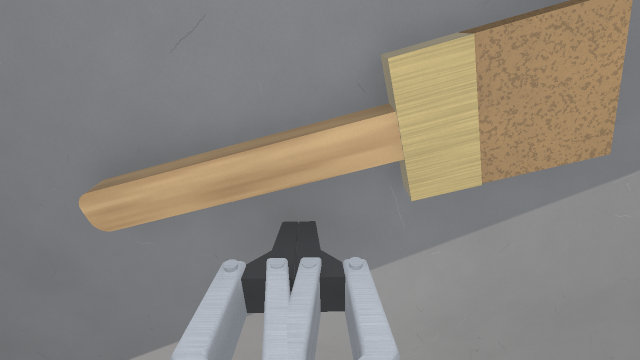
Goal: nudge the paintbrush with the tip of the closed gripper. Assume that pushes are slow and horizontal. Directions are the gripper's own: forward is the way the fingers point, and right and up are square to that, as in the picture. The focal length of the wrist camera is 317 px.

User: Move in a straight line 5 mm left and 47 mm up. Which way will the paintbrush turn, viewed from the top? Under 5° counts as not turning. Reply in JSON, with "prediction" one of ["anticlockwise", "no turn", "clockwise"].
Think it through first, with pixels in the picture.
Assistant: The push goes from [299, 236] to [278, 127].
In the picture, it goes mostly up.
The center of mass is at [388, 133].
The push's line passes left of the center of mass.
Pushing up, left of the center of mass, turns it clockwise.
Answer: {"prediction": "clockwise"}
